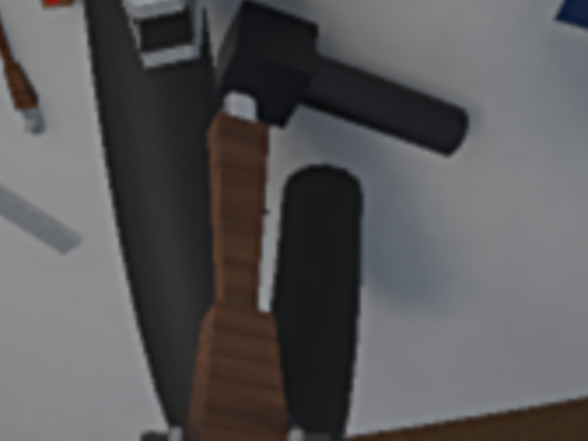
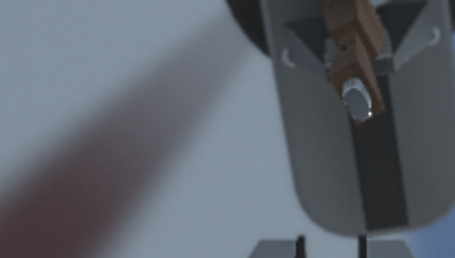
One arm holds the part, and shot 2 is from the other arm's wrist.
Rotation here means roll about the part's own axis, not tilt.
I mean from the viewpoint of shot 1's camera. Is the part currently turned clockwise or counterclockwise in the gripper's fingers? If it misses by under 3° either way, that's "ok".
Clockwise
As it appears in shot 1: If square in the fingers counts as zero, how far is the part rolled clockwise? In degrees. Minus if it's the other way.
20
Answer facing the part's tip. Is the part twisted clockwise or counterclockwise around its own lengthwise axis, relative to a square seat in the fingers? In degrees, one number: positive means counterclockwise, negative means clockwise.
20
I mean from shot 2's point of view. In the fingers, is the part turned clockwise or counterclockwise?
Counterclockwise
